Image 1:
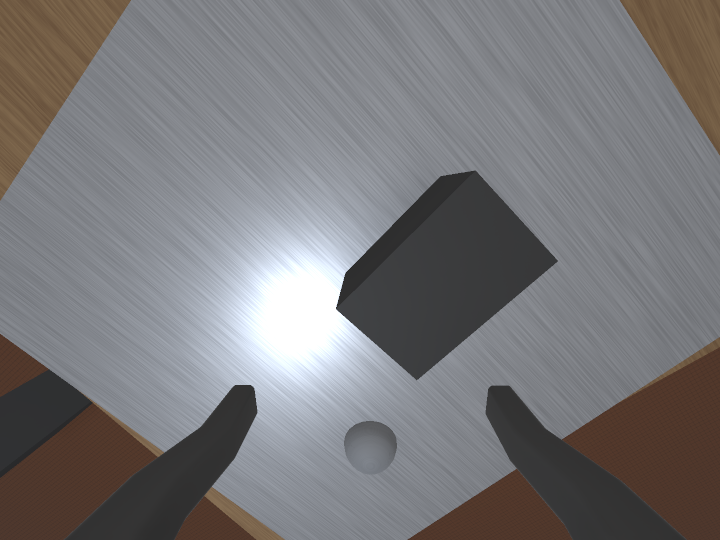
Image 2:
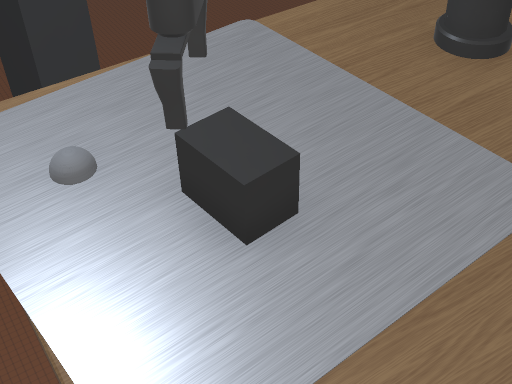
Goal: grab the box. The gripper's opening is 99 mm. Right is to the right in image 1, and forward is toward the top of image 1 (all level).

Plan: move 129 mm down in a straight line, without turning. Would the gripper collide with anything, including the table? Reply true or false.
true
